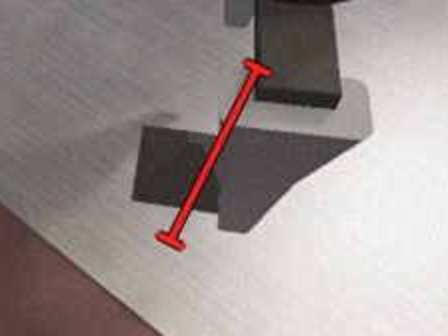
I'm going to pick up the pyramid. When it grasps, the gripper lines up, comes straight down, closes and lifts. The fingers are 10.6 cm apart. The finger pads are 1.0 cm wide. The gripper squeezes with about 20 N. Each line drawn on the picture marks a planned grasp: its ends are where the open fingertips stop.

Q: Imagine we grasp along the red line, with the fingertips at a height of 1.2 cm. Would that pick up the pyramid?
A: No
